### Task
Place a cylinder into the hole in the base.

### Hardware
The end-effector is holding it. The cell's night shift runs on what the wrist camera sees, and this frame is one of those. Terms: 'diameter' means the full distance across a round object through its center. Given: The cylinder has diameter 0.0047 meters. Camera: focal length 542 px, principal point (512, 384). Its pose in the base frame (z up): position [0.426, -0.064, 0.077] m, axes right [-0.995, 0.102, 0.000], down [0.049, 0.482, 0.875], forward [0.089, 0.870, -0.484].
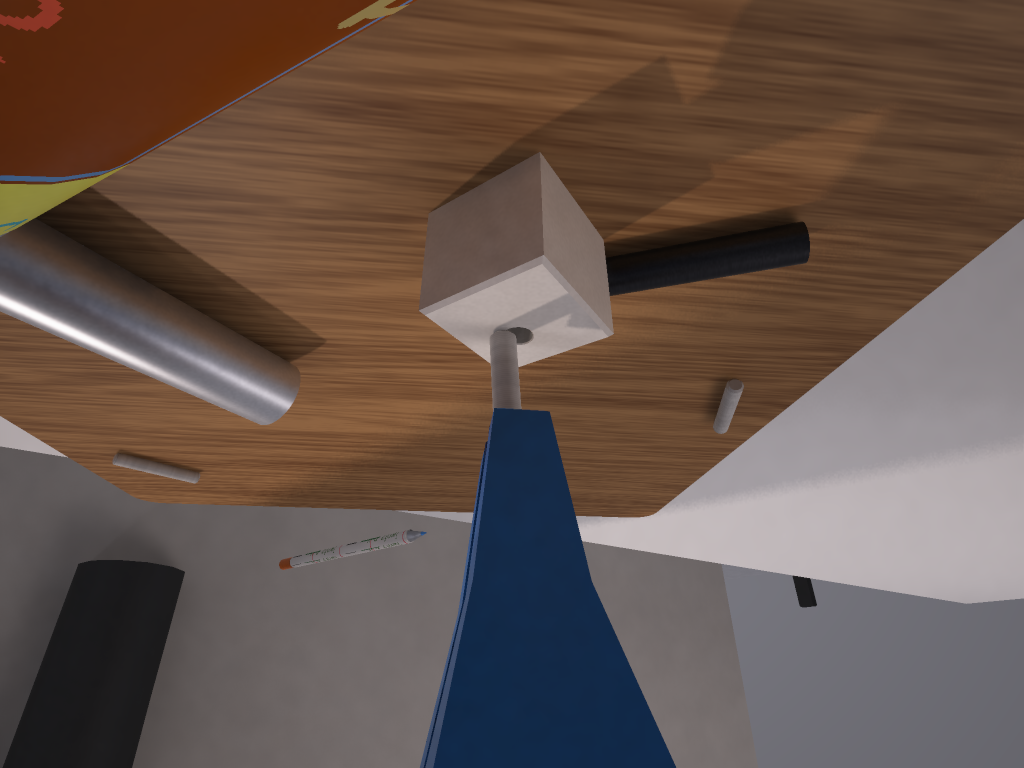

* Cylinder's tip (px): (502, 335)
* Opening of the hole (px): (518, 336)
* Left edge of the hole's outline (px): (503, 336)
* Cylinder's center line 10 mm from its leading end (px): (505, 386)
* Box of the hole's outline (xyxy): [503, 327, 532, 344]
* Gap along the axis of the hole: 0.3 mm
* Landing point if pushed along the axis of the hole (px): (502, 334)
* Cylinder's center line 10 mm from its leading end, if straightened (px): (502, 385)

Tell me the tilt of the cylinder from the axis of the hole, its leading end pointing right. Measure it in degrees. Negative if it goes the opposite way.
-3

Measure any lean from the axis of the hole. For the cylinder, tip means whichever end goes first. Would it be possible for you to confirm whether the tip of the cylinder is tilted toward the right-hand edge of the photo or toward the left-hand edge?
It is tilted toward the left-hand edge.

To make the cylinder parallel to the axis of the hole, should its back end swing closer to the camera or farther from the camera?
Closer

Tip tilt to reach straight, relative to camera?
2° away from the camera.

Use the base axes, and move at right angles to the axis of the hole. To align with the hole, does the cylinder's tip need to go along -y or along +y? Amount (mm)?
+y, 0.9 mm

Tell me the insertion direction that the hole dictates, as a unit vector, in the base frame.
[0.00, 0.00, -1.00]

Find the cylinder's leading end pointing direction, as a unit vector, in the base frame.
[0.06, -0.04, -1.00]

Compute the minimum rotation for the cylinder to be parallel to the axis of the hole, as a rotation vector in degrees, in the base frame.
[2, 3, 0]

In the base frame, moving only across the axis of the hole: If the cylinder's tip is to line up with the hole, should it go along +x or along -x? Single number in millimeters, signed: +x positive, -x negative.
-2.6

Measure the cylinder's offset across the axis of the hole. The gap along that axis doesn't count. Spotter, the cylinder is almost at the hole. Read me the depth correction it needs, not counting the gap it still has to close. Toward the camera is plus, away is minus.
-0.6 mm

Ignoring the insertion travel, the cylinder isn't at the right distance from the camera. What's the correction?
Move it farther from the camera.

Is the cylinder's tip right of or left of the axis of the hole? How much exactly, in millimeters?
Left, 2.7 mm

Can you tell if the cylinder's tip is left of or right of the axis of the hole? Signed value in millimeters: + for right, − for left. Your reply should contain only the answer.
-2.7
